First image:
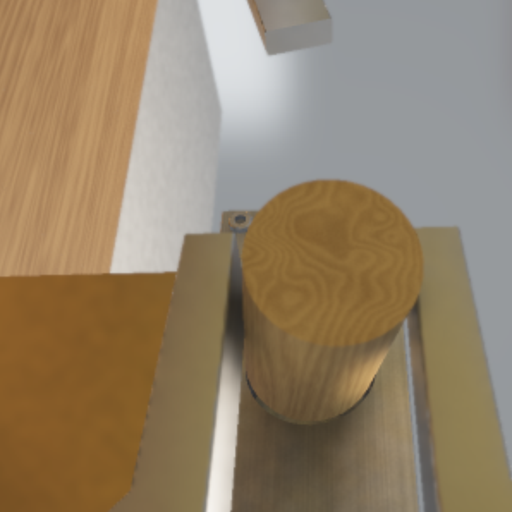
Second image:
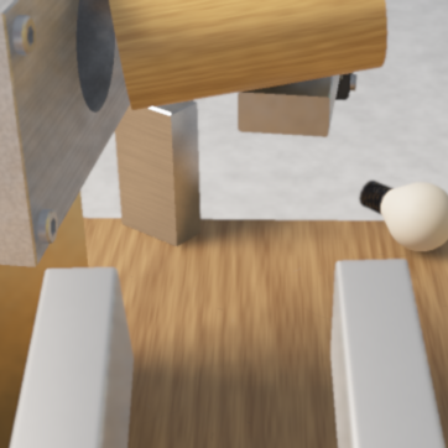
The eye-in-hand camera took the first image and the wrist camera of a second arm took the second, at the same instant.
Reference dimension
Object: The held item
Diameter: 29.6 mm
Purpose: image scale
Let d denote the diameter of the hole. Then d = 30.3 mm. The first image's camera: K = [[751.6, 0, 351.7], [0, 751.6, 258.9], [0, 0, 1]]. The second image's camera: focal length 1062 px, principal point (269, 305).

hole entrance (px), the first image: (311, 365)
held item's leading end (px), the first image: (310, 355)
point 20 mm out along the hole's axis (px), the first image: (306, 314)
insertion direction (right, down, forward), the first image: [0.01, 0.64, 0.77]
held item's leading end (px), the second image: (118, 39)
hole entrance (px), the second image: (96, 39)
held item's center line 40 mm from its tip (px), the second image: (306, 7)
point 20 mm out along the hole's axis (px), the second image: (191, 44)
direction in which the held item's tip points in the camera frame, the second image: [-0.98, 0.18, -0.06]
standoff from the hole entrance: 4.6 mm
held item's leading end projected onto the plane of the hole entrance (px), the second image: (97, 38)
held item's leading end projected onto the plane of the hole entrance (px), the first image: (311, 366)
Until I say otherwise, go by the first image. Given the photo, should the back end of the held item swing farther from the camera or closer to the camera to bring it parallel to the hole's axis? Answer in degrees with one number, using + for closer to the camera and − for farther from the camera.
-16
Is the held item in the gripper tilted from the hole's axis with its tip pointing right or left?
left
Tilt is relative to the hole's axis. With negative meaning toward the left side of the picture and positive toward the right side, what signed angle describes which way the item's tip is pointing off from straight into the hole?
-6°
